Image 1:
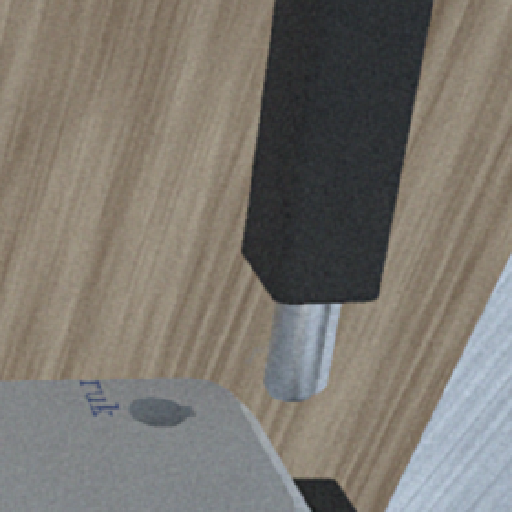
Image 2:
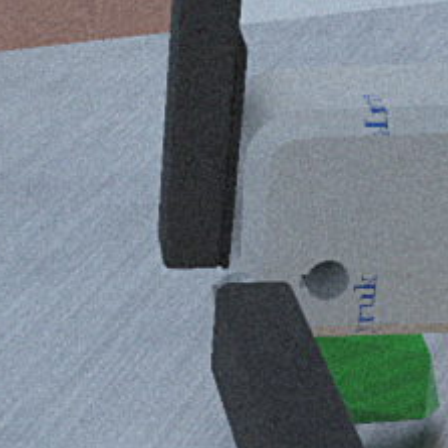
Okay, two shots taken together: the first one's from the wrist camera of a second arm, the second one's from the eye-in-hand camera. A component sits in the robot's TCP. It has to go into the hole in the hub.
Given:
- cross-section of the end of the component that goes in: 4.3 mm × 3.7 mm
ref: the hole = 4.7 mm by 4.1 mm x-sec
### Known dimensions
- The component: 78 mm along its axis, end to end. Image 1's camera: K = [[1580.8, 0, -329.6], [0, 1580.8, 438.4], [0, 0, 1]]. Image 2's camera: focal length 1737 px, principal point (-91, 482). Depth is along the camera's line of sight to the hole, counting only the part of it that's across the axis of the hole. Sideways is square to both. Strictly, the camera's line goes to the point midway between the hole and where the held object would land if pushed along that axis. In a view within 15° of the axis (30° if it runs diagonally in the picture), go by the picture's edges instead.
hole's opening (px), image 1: (157, 412)
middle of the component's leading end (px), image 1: (288, 392)
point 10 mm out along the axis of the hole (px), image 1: (178, 289)
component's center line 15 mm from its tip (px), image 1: (319, 197)
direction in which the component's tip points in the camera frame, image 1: [0.06, 0.85, 0.52]
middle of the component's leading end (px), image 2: (234, 286)
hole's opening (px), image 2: (327, 280)
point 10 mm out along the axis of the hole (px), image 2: (346, 322)
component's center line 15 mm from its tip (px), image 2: (262, 357)
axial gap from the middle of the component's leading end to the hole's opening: 1.7 mm
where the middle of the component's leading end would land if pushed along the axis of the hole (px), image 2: (232, 280)
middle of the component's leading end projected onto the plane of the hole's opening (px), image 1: (284, 412)
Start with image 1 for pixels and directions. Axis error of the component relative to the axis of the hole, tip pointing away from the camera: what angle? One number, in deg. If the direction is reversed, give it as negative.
-1
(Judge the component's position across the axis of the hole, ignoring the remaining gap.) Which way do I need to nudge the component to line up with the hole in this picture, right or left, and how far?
Left, 8.6 mm
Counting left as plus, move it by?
8.6 mm
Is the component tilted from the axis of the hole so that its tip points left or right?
right
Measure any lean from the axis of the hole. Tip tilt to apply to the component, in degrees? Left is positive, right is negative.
+3°
